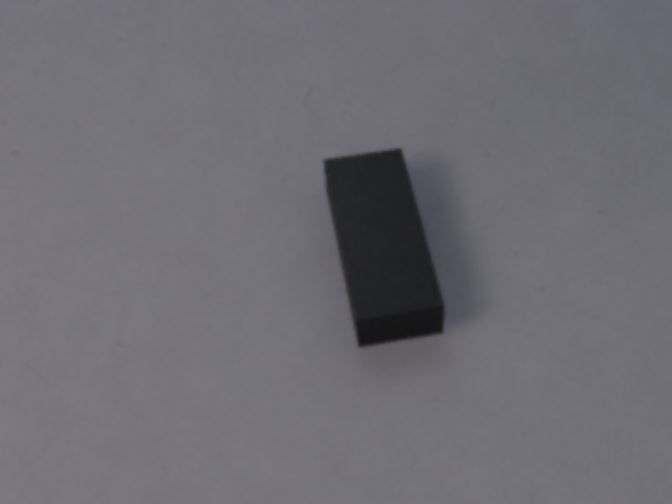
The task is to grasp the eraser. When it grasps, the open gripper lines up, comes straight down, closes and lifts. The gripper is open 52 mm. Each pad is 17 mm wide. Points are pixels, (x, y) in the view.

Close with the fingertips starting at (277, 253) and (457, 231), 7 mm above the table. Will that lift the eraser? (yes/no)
yes
